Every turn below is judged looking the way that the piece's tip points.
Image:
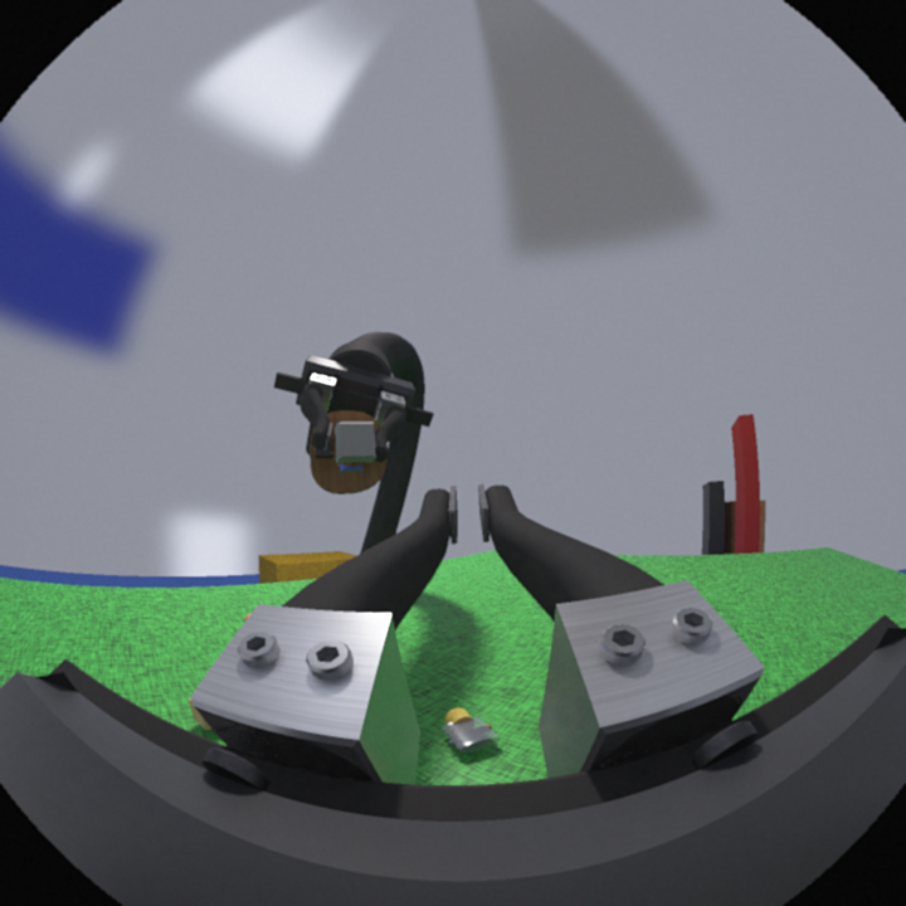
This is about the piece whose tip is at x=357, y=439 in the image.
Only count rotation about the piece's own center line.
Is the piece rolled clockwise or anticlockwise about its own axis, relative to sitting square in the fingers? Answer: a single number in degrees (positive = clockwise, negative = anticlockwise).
15
